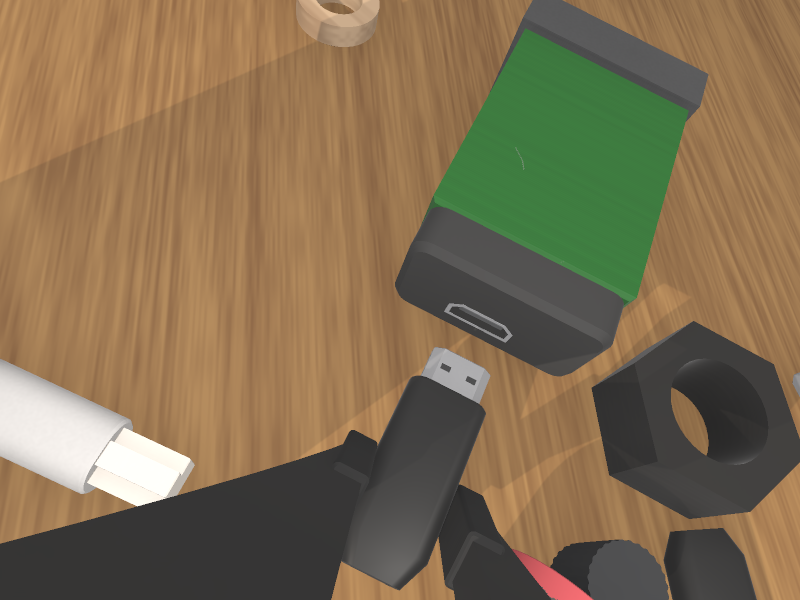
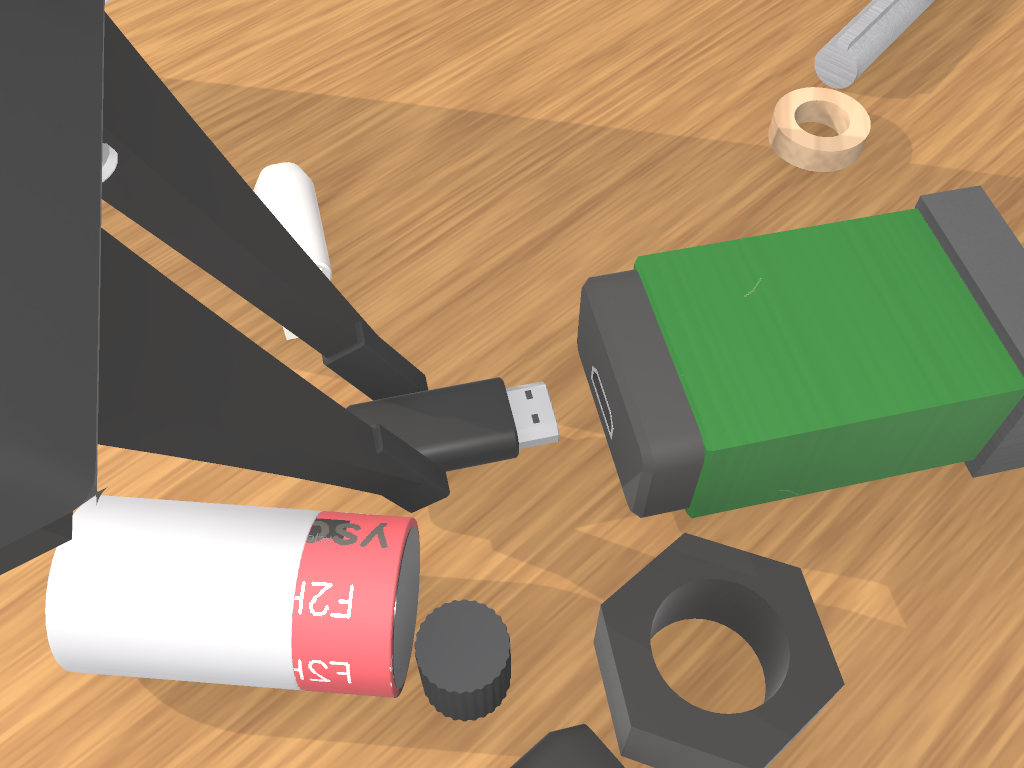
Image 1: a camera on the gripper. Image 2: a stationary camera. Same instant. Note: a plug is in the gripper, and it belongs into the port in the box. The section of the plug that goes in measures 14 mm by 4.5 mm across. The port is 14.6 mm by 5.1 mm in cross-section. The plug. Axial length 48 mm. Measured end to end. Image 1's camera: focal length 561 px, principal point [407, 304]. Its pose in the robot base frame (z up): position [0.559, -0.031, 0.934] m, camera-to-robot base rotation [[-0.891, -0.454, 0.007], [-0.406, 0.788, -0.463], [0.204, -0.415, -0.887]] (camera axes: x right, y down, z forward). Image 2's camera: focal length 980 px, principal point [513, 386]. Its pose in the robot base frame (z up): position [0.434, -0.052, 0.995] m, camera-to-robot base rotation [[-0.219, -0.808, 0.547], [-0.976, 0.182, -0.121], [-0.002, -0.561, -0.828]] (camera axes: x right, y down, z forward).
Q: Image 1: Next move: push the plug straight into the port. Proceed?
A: Yes. It's lined up and straight, so guide it straight in.
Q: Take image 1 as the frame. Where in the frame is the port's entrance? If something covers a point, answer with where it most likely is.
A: [479, 321]
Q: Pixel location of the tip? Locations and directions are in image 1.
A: [462, 361]
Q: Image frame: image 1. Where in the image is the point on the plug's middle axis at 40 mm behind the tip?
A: [387, 535]
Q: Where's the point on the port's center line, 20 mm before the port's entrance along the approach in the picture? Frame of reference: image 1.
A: [447, 394]
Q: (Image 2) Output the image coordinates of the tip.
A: [551, 408]
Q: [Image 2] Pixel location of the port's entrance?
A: [602, 399]
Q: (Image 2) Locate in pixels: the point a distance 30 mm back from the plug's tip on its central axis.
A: [412, 435]
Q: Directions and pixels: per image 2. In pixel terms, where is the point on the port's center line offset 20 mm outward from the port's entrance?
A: [511, 416]
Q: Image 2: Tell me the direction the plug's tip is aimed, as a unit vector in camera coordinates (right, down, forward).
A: [0.98, -0.19, 0.12]
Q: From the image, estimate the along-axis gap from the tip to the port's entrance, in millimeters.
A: 11.3 mm
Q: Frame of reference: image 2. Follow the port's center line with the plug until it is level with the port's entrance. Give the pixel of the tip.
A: [602, 398]
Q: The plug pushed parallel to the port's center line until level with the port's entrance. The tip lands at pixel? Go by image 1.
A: [479, 321]
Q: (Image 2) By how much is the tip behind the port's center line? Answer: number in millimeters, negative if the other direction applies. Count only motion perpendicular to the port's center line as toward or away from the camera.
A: -0.2
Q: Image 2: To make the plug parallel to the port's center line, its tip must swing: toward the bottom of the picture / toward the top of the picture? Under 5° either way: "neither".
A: neither
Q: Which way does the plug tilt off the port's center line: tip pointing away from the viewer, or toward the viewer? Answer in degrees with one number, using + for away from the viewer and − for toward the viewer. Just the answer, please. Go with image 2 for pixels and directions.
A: 0
